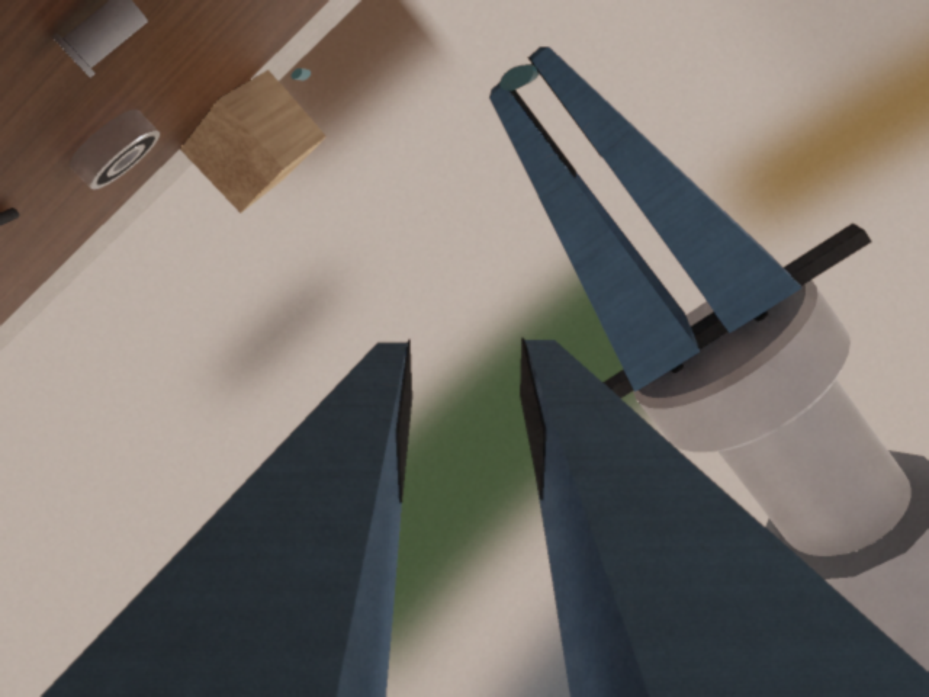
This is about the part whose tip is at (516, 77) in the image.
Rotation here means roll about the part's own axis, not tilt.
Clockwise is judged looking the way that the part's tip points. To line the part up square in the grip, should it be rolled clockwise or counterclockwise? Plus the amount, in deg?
Clockwise, 14°
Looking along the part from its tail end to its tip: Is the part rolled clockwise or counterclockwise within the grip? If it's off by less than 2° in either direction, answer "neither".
Counterclockwise
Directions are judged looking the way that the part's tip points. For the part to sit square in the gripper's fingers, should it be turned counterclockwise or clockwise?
Clockwise
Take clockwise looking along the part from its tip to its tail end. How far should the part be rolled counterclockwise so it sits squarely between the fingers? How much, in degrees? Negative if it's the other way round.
14
